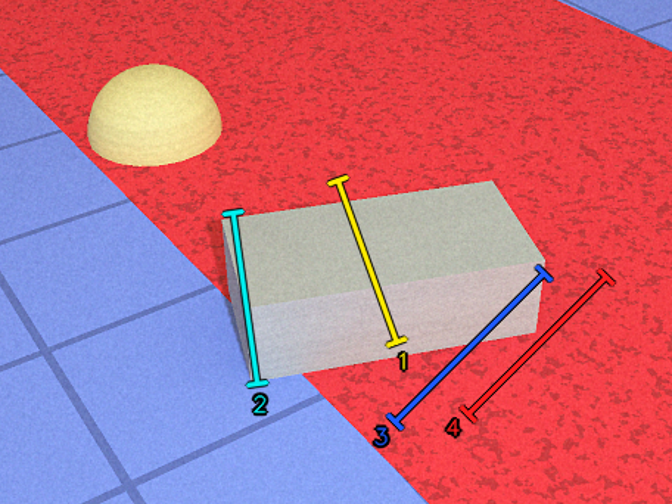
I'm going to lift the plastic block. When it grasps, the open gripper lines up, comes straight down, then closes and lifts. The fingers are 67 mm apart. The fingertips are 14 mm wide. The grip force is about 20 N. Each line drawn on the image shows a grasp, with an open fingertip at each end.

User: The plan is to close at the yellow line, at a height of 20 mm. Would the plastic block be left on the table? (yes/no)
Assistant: no
